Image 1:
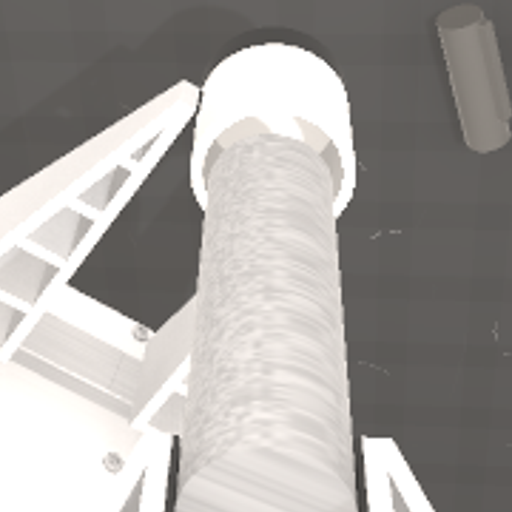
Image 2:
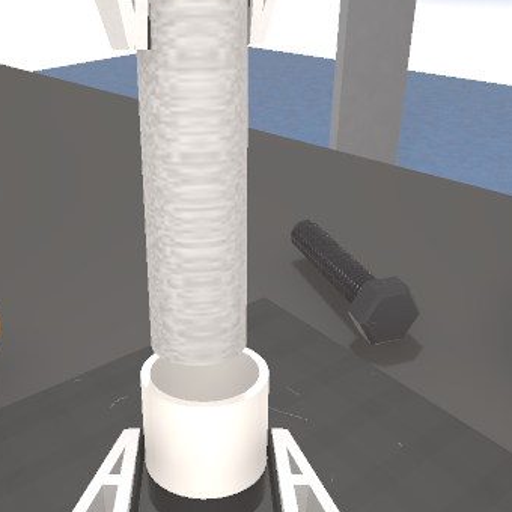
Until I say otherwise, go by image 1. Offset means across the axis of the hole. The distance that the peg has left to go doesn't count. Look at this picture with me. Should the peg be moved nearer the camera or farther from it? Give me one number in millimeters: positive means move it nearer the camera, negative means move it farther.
-2 mm
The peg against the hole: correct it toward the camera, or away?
away
